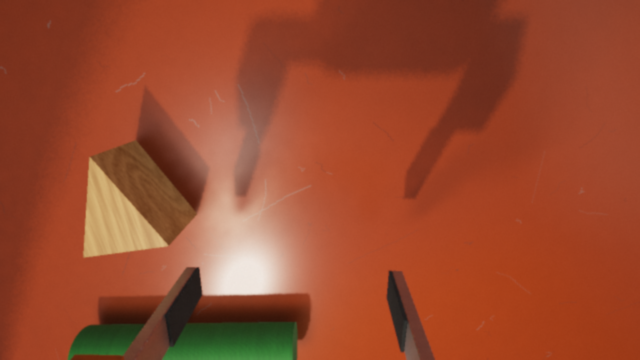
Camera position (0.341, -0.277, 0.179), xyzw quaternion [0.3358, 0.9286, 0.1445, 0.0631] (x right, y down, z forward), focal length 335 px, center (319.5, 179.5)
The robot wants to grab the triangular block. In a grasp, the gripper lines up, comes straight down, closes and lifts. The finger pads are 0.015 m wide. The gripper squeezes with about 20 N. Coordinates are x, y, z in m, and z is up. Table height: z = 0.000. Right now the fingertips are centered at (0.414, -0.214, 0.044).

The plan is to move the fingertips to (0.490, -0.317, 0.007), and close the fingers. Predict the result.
A finger hits the triangular block on the way in.

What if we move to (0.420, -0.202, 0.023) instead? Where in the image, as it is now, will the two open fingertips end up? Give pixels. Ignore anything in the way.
(222, 277) and (384, 280)

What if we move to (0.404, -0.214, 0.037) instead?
(220, 260) and (401, 263)
